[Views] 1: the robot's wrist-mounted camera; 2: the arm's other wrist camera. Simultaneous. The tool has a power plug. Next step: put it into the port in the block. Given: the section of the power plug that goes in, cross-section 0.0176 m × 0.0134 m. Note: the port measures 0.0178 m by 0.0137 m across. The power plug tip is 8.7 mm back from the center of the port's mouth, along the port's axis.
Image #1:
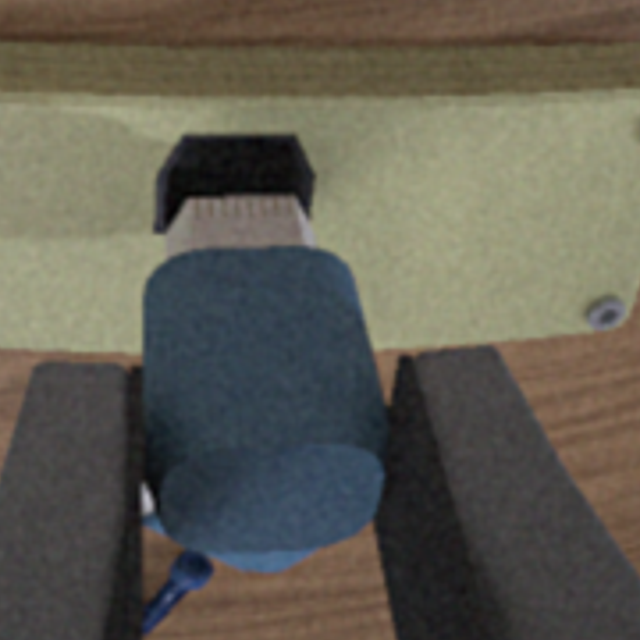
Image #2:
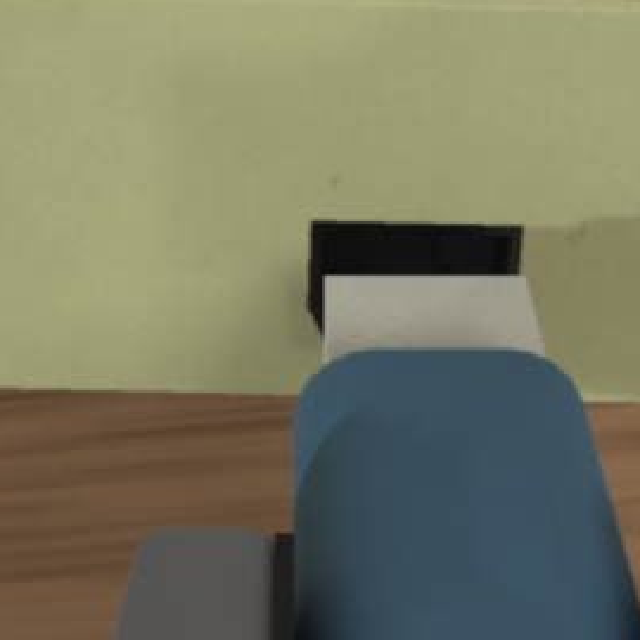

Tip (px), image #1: (239, 240)
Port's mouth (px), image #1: (235, 186)
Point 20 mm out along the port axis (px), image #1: (248, 288)
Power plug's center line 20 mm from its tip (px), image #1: (253, 355)
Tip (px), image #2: (422, 339)
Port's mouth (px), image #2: (412, 295)
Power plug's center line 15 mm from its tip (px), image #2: (440, 468)
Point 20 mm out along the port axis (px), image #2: (433, 453)
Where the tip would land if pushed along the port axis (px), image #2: (414, 277)
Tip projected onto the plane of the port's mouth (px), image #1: (234, 198)
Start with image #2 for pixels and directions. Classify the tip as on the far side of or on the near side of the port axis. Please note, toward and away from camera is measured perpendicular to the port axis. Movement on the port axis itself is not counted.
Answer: Near side
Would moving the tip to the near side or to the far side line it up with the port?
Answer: Far side
